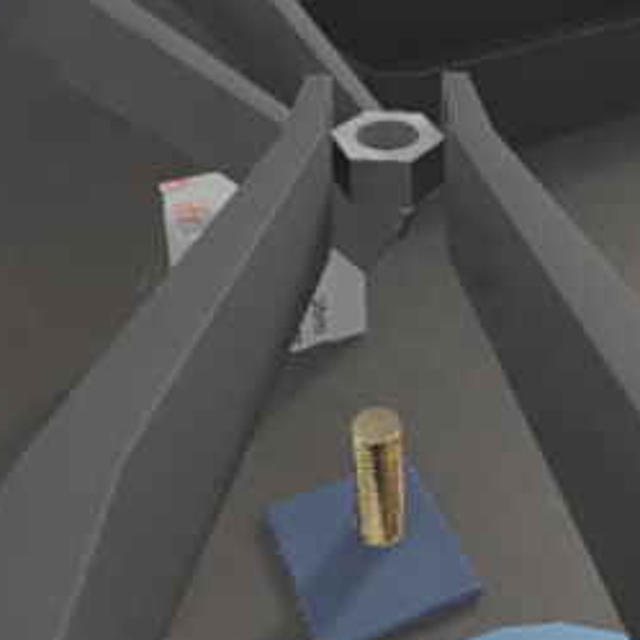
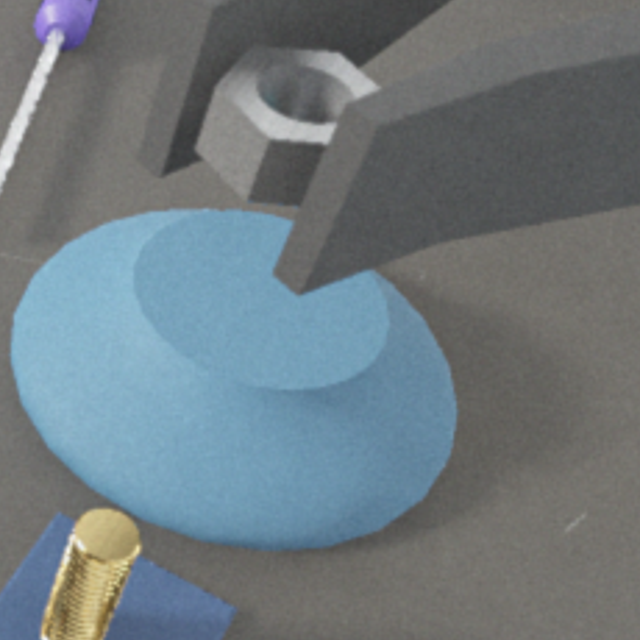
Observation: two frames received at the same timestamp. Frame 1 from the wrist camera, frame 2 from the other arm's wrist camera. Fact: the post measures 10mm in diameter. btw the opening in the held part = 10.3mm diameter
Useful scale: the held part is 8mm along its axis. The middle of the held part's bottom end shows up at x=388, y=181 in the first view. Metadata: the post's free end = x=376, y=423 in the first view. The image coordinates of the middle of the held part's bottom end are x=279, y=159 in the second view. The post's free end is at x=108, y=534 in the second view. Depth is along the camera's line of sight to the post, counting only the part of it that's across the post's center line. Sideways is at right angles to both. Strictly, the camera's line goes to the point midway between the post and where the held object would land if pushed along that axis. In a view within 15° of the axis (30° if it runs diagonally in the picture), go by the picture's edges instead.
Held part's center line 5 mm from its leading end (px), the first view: x=387, y=154
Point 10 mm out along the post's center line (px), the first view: x=376, y=384
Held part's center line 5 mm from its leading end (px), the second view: x=294, y=121
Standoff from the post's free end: 61 mm
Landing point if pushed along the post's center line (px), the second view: x=146, y=492
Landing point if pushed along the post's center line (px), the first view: x=392, y=463

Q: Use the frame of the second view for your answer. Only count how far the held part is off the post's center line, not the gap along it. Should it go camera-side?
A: Yes.
